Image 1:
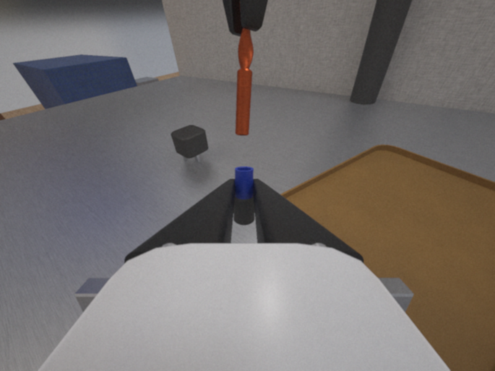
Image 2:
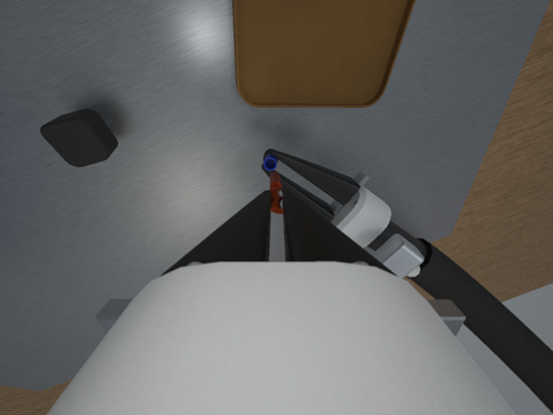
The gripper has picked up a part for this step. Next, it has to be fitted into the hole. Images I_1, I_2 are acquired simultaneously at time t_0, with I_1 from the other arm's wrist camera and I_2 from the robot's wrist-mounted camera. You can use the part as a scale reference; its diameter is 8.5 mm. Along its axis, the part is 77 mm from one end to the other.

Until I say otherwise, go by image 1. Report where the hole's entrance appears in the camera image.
(244, 168)
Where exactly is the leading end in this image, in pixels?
(242, 135)
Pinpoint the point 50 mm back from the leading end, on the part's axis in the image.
(246, 36)
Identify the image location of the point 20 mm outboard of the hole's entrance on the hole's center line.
(244, 139)
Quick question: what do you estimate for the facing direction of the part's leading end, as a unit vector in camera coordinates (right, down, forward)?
[-0.05, 0.93, 0.37]
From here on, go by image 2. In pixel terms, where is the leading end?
(274, 175)
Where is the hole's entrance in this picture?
(270, 164)
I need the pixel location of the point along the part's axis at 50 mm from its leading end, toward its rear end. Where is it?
(276, 194)
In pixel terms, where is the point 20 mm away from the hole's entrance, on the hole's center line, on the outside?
(269, 169)
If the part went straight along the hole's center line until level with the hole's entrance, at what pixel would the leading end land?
(274, 169)
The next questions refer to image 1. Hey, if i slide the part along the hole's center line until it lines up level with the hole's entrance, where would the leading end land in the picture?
(242, 171)
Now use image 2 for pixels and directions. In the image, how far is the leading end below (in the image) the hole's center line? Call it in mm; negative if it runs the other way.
+4.8
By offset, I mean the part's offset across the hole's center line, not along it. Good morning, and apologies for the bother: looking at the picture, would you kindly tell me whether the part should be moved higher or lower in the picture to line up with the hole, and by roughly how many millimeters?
Higher, by 4.8 mm
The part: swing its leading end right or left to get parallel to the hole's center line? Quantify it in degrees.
Right, 1 deg
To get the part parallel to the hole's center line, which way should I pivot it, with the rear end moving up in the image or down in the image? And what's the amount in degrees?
Down, 2 deg
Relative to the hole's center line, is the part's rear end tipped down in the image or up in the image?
Up
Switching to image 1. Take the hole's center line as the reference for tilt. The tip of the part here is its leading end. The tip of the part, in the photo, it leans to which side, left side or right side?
left
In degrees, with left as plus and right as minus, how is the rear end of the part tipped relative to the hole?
-3°
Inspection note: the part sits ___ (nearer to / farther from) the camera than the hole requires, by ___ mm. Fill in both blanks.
Nearer to, 6.5 mm
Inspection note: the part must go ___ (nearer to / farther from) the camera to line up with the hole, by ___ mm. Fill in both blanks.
Farther from, 6.5 mm
